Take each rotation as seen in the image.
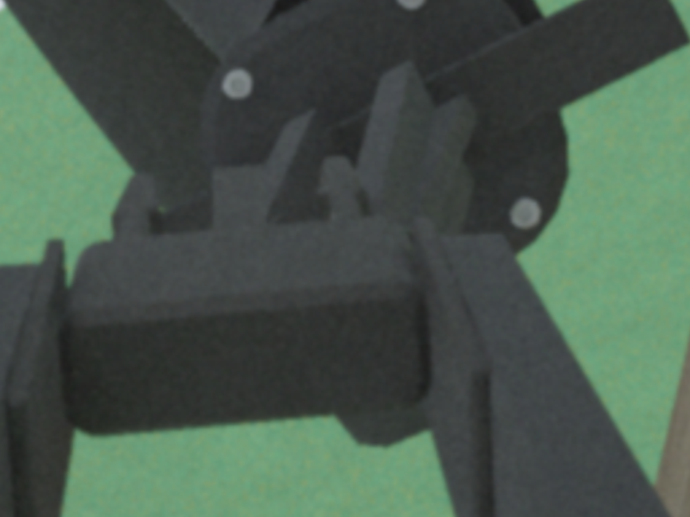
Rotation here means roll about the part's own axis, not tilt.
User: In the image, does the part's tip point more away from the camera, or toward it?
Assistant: away
